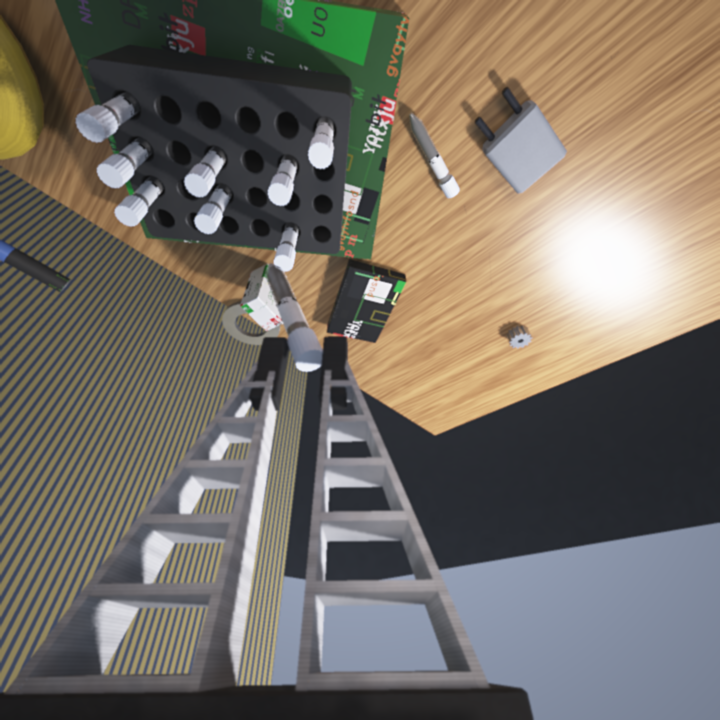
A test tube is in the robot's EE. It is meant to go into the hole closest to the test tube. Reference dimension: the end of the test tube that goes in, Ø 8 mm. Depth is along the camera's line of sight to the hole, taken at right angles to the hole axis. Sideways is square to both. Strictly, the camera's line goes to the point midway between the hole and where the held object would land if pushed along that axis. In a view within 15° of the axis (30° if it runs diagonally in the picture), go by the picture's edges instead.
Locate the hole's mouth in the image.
(289, 201)

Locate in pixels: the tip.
(270, 265)

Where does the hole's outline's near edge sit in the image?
(292, 192)

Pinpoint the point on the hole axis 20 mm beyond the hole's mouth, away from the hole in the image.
(285, 218)

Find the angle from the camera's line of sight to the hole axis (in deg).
26

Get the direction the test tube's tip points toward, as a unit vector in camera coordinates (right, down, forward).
[-0.38, -0.70, 0.61]

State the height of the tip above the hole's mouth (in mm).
63.4

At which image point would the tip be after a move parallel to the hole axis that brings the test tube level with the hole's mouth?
(289, 199)

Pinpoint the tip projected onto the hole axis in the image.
(271, 267)

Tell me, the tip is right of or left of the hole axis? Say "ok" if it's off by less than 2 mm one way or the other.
ok

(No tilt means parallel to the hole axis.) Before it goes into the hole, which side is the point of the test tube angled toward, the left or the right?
It's angled toward the left.

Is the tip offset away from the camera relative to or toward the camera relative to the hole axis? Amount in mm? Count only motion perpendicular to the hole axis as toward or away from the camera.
0.8 mm toward

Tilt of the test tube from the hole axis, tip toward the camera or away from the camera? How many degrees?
9° away

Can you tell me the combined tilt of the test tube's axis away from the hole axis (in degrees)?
22
